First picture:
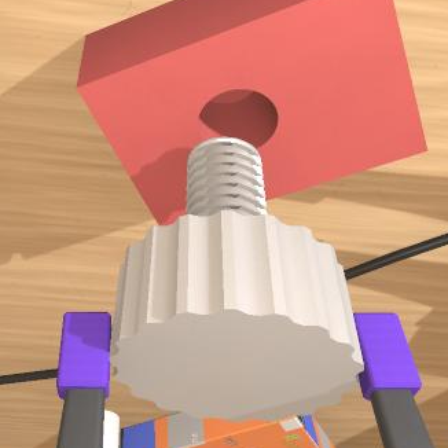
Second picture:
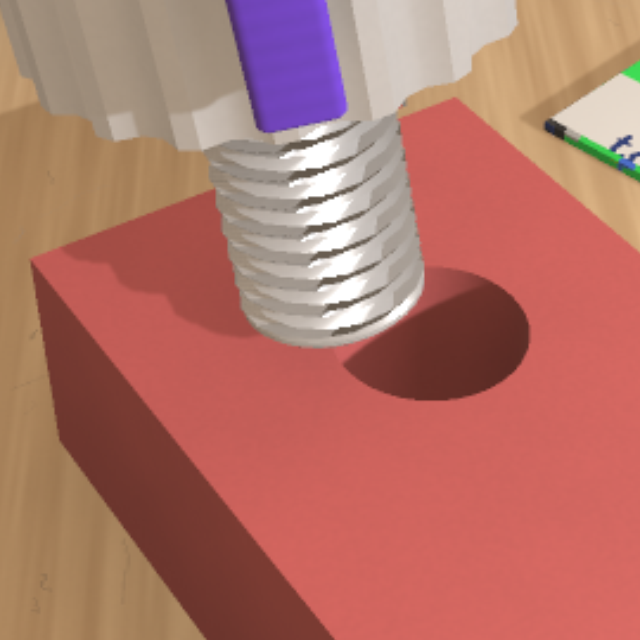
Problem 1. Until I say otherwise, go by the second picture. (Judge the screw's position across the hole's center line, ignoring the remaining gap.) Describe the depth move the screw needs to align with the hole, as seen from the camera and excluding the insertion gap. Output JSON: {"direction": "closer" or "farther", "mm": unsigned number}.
{"direction": "closer", "mm": 2}
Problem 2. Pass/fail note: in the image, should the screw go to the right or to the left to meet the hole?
To the right
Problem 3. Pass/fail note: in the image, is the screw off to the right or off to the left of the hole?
Off to the left
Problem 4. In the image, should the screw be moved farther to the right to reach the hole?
Yes
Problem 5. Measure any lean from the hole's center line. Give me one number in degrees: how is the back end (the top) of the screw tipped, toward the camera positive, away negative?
-3°
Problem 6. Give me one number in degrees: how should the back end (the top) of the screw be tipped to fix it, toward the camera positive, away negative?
+3°
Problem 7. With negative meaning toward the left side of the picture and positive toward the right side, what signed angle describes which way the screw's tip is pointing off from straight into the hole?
+8°
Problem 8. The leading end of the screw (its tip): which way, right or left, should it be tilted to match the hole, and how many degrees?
Left, 8°
